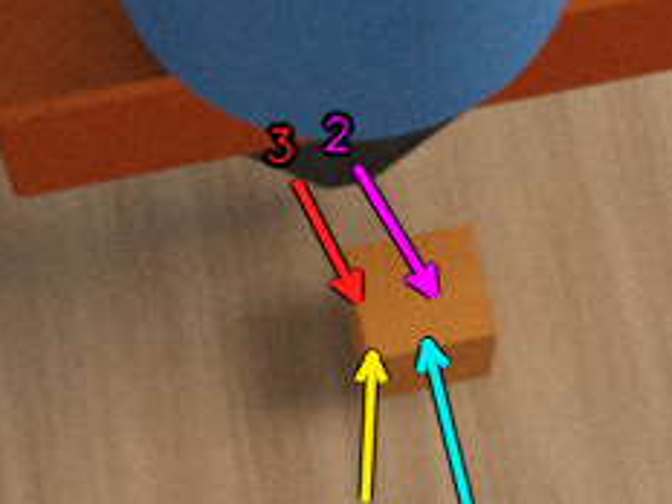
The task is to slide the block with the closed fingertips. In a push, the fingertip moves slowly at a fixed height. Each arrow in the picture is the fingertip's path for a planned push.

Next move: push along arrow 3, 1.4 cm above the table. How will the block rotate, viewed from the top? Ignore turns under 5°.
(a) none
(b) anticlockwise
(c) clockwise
b

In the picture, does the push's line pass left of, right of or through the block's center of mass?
Left of it

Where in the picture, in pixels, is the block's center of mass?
[418, 313]

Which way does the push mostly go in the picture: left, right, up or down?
down

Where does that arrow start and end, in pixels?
From [297, 182] to [356, 298]
